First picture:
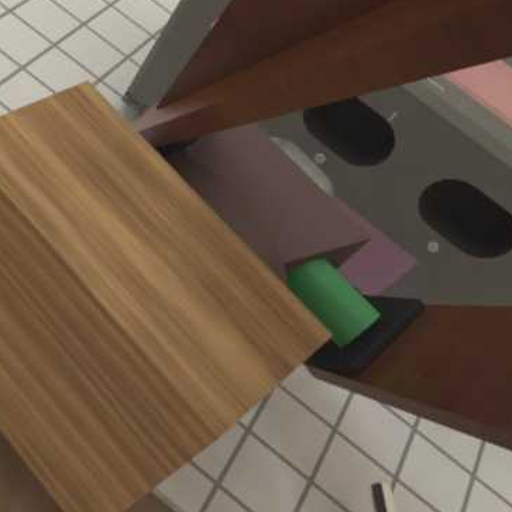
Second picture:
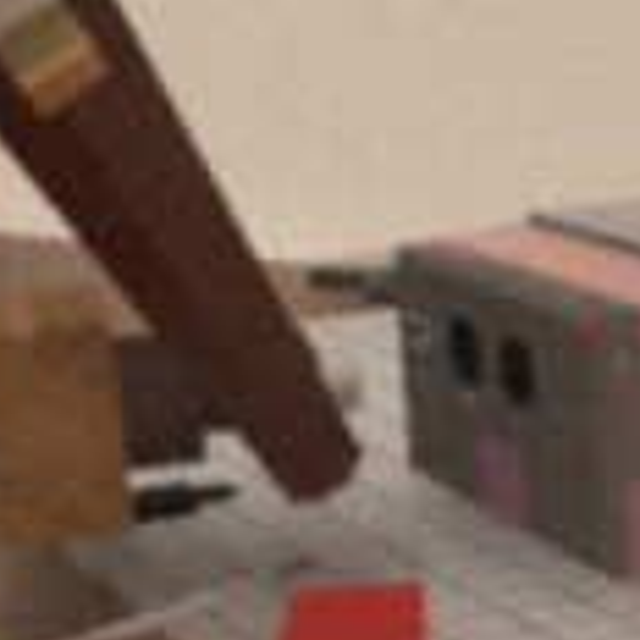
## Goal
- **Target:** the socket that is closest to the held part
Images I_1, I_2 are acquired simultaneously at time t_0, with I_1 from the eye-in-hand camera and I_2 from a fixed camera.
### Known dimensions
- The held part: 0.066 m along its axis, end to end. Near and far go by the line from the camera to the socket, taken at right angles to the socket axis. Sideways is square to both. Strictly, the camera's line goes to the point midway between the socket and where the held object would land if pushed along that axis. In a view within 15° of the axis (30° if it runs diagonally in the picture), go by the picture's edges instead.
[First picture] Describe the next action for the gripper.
Swing the held part's tail end 11° right, pivoting on its tip. Move the held part 2 mm right and 2 mm toward the camera. Then push it straight in.
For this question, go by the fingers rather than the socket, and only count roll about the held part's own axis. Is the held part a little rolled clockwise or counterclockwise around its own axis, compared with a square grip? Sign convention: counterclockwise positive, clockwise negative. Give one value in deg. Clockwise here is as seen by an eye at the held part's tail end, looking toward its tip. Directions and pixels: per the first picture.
20
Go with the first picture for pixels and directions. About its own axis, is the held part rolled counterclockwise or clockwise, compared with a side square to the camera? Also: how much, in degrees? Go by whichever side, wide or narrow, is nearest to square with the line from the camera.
Counterclockwise, 12°
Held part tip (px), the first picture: (293, 178)
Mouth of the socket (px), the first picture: (347, 127)
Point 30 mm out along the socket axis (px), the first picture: (286, 204)
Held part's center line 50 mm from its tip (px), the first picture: (105, 299)
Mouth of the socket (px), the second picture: (465, 351)
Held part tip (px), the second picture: (355, 377)
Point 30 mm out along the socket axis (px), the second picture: (301, 373)
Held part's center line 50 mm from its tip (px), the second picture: (70, 410)
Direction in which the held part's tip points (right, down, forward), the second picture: [0.99, -0.12, 0.06]
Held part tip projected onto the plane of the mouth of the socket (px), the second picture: (463, 362)
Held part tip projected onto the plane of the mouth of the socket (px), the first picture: (333, 130)
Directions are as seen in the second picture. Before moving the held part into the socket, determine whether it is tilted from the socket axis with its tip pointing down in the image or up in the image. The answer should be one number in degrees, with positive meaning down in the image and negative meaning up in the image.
1
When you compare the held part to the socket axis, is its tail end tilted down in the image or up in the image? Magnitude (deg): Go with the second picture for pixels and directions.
Up, 1°
